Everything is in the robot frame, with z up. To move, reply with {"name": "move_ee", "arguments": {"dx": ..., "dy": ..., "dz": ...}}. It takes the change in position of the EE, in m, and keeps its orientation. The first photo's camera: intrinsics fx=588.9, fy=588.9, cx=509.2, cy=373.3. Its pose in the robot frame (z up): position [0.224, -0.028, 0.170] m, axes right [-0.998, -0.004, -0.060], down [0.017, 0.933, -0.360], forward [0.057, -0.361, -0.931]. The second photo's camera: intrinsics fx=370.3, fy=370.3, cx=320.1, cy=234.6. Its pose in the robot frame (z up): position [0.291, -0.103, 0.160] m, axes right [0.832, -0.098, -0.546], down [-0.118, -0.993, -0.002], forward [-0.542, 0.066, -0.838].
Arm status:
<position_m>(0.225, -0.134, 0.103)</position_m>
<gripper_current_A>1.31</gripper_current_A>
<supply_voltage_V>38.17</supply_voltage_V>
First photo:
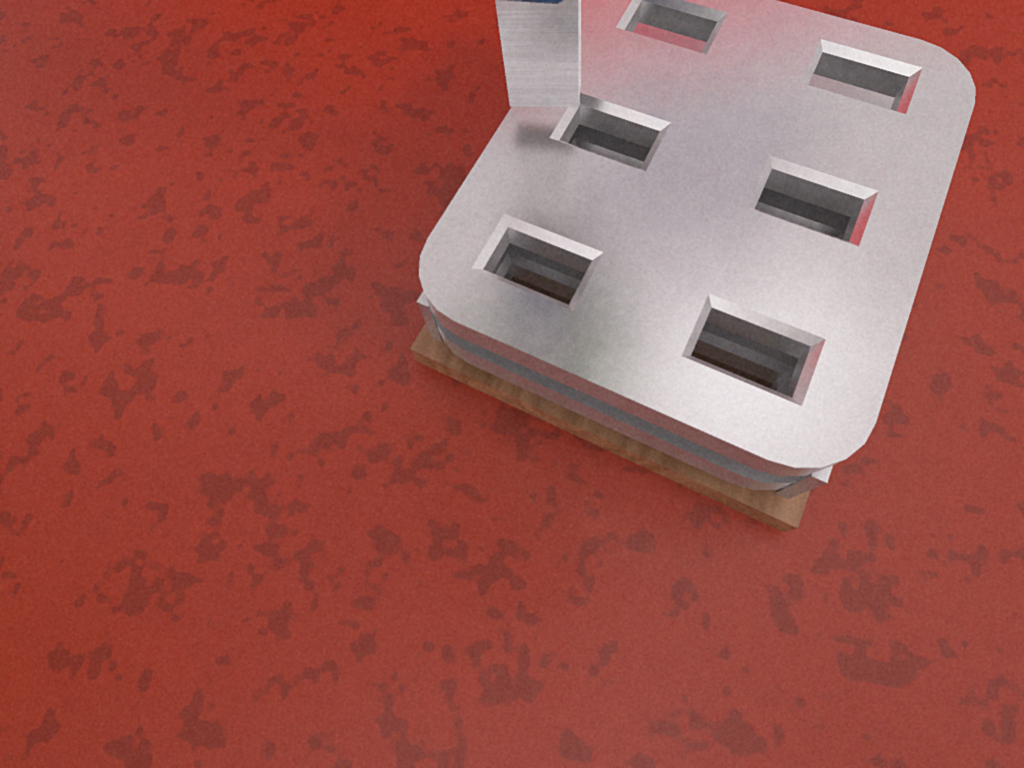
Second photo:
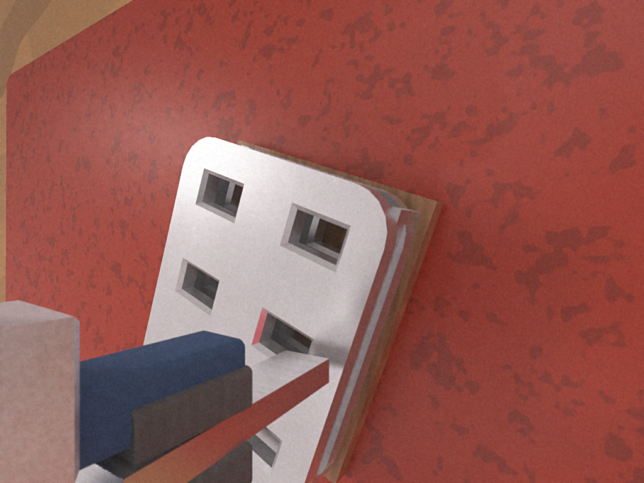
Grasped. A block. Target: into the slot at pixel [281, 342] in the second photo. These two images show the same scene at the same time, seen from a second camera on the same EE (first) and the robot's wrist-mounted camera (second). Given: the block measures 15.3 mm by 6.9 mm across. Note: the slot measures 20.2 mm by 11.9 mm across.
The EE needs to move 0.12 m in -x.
{"name": "move_ee", "arguments": {"dx": -0.120, "dy": 0.000, "dz": 0.000}}
